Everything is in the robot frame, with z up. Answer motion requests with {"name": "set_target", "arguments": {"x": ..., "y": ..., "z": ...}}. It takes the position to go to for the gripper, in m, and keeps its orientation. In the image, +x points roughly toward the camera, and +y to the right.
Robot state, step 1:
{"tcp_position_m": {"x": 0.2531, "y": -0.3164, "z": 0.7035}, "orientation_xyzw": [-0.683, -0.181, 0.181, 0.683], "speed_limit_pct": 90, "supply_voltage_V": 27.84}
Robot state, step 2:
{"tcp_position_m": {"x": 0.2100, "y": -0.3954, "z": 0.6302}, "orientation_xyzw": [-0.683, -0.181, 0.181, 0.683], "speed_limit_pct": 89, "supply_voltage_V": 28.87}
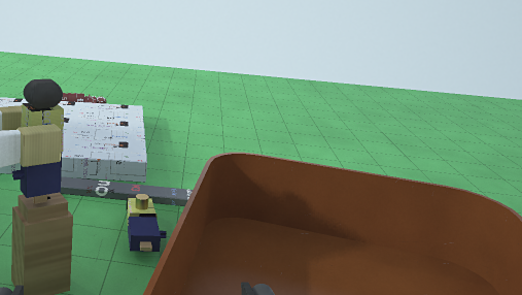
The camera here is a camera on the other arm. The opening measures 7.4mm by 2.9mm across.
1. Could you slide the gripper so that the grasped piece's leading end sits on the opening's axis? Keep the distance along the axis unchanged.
{"name": "set_target", "arguments": {"x": 0.2052, "y": -0.3948, "z": 0.6302}}
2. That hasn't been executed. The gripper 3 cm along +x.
{"name": "set_target", "arguments": {"x": 0.2400, "y": -0.3954, "z": 0.6302}}
